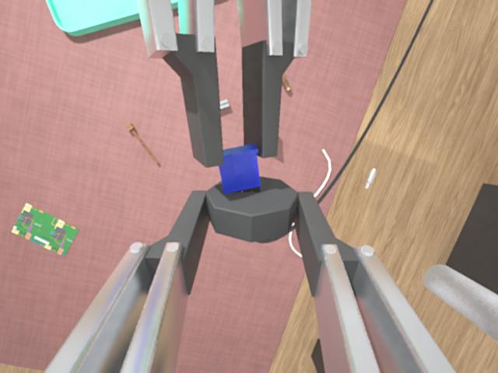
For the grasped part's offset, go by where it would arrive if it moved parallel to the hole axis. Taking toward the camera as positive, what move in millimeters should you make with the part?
-3 mm
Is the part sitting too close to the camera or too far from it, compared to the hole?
Too close
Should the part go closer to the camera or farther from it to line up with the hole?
Farther
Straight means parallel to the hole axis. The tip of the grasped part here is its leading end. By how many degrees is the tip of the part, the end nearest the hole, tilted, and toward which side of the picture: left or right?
8° to the right
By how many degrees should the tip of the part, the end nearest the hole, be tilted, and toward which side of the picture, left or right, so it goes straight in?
8° to the left
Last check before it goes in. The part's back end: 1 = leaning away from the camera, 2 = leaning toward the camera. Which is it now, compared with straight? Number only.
2
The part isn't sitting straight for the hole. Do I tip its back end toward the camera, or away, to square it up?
Away
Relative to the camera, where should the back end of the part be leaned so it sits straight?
Away from the camera
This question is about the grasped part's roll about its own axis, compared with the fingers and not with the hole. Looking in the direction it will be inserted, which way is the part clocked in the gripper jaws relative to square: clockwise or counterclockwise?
Clockwise
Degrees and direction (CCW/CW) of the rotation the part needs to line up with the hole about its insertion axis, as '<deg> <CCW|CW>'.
12 CW
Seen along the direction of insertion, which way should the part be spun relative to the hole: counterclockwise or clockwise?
It should be spun clockwise.
